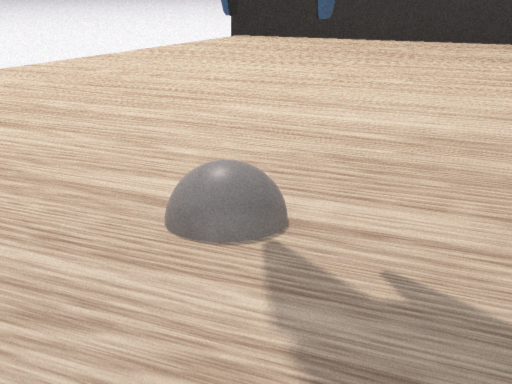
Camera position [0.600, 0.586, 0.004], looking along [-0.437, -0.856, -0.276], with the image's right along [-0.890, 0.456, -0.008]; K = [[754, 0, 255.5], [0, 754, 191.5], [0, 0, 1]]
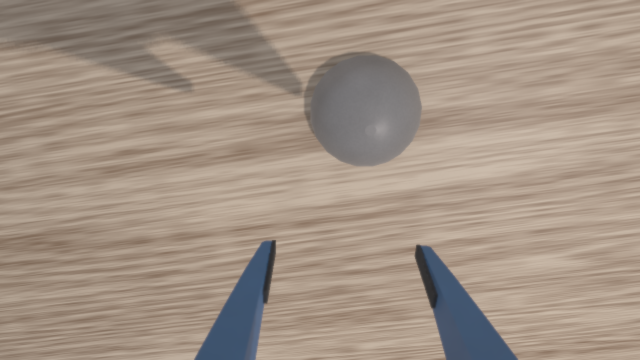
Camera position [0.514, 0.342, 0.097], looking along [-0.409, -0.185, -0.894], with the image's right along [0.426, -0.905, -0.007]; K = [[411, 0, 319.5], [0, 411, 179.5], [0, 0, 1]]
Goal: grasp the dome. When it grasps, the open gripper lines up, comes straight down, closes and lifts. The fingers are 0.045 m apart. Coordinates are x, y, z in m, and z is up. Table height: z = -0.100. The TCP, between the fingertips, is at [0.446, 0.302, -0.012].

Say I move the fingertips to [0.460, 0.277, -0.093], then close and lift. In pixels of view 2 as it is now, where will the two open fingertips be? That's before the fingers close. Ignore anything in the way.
[348, 146] and [439, 149]

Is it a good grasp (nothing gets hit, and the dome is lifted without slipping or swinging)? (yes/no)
no

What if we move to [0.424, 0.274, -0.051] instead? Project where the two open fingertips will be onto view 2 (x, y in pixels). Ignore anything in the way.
[324, 253] and [426, 256]

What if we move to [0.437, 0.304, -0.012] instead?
[260, 263] and [395, 267]

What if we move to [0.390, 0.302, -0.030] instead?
[229, 320] and [337, 323]

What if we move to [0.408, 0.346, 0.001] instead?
[93, 311] and [237, 315]

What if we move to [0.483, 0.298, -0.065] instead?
[332, 102] and [444, 106]

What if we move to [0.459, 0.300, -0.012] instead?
[298, 215] and [443, 220]

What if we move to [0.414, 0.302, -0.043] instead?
[254, 259] and [361, 262]

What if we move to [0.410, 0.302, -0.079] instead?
[262, 219] and [351, 222]
